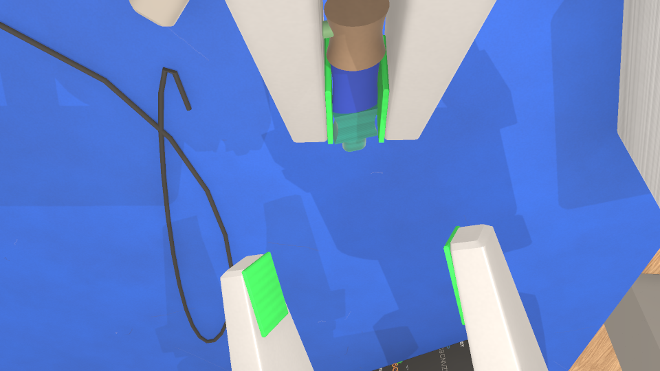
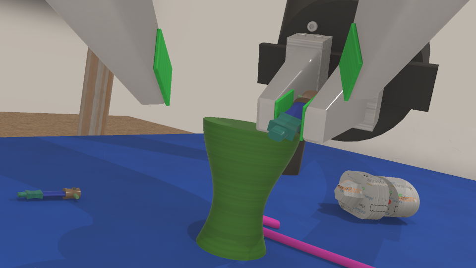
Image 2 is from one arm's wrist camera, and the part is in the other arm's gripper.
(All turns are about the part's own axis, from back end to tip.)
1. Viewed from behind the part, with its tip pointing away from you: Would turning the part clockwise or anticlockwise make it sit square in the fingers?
Clockwise
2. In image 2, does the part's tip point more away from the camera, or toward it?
Toward
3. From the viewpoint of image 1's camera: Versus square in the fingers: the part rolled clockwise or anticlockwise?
Anticlockwise
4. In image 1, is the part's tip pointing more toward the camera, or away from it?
Away
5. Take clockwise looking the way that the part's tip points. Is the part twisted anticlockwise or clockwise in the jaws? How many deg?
Anticlockwise, 12.2 degrees
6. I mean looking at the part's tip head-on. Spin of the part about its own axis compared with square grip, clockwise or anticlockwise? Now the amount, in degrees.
Clockwise, 12.2 degrees
